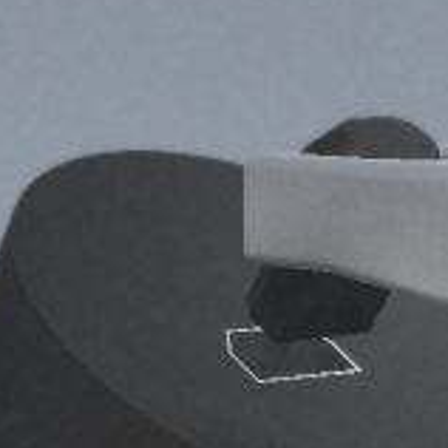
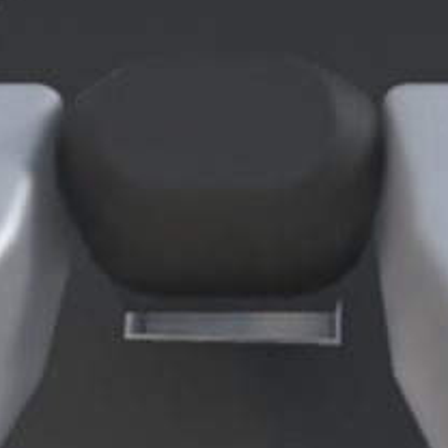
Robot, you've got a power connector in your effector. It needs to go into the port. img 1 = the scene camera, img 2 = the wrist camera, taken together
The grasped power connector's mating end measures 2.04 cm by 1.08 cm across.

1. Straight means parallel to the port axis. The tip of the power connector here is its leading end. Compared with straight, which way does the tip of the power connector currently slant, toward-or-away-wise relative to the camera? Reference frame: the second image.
Away from the camera
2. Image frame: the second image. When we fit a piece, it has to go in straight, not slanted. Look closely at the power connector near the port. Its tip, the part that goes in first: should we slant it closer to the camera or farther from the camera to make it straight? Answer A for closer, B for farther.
A
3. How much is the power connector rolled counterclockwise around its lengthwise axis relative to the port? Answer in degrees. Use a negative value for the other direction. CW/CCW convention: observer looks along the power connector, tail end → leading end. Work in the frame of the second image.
1
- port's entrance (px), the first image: (286, 352)
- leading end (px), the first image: (301, 316)
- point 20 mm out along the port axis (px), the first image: (336, 242)
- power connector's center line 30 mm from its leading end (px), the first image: (384, 152)
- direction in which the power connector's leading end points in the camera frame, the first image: [-0.42, 0.70, 0.58]
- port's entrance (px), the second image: (234, 283)
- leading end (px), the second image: (232, 260)
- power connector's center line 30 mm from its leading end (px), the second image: (218, 134)
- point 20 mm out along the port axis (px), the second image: (229, 208)
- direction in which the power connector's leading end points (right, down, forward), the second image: [0.00, 0.33, 0.94]
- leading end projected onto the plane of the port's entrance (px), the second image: (233, 282)
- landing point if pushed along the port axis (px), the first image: (285, 351)
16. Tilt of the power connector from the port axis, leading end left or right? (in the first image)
left
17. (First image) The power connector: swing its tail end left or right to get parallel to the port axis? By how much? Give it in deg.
left, 2 deg
